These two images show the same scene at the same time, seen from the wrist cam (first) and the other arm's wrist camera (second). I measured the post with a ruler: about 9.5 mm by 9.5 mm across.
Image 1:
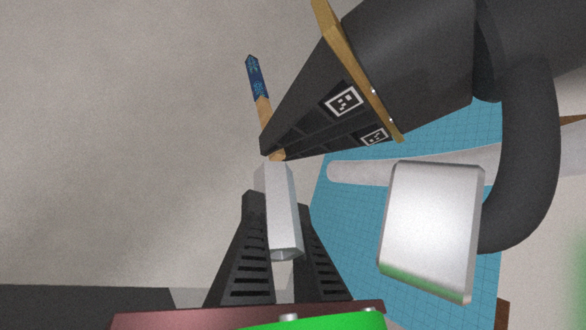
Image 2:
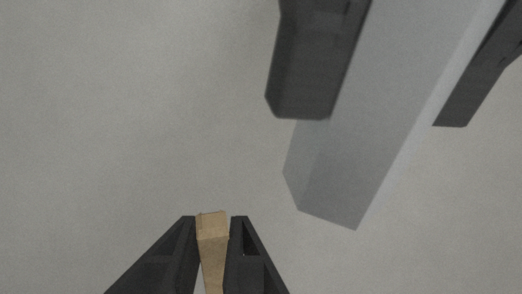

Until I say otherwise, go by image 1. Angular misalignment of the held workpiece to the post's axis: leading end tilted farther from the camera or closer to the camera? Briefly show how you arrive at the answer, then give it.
Leading end at (273, 171)
30 mm back along its center line: (277, 223)
If it were straight, that would be at (286, 223)
The difference has a component of 2.0 px closer to the camera
At about 0.7 px/mm, that's 2.0 / 0.7 = 2.9 mm
Its back end leans asin(2.9 / 30) = 6° that way, so its leading end points farther from the camera
=> farther
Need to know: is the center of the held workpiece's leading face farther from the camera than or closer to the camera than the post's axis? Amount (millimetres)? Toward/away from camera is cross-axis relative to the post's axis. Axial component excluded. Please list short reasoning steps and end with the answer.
Image 1: leading end at (273, 171), post at (278, 160)
Image 2: leading end at (331, 189), post at (211, 220)
Let g be the gap along the axis, d the offset away from image 1's camera, and s the offset to the right in image 1
s ≈ -4.9 mm
In image 1 it looks 5.3 mm out along the axis: 0.82 g + 0.57 d + 0.01 s = 5.3
In image 2 it looks 24.8 mm across the axis (right is positive): -0.68 d - 0.73 s = 24.8
Solving: g = 28.2 mm, d = -31.2 mm
=> 31.2 mm closer
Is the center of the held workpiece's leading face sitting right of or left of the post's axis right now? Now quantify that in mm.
4.9 mm left
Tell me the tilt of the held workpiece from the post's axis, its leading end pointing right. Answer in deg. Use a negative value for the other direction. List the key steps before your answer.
Leading end at (273, 171)
30 mm back along its center line: (277, 223)
If it were straight, that would be at (286, 223)
The difference has a component of 8.0 px left
At about 2.14 px/mm, that's 8.0 / 2.14 = 3.7 mm
Its back end leans asin(3.7 / 30) = 7° that way, so its leading end points right
=> +7
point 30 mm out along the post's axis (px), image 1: (288, 196)
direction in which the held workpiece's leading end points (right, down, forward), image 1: [-0.12, -0.78, 0.62]
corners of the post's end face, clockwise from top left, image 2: (197, 212), (222, 208), (225, 229), (198, 233)
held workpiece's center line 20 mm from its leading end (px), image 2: (367, 103)
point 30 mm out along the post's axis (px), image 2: (202, 139)
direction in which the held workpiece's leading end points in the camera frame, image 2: [-0.18, 0.81, 0.56]
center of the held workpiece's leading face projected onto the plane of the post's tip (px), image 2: (312, 264)
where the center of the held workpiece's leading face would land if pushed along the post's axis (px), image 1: (264, 134)
